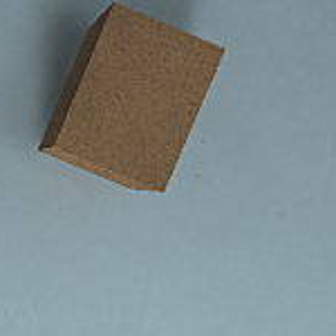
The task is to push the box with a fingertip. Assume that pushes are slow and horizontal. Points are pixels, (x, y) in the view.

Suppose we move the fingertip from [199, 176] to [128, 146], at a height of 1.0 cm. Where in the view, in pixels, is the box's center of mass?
[123, 104]

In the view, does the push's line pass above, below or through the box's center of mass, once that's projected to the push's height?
Below it

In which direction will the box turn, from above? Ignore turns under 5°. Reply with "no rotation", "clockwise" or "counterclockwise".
clockwise
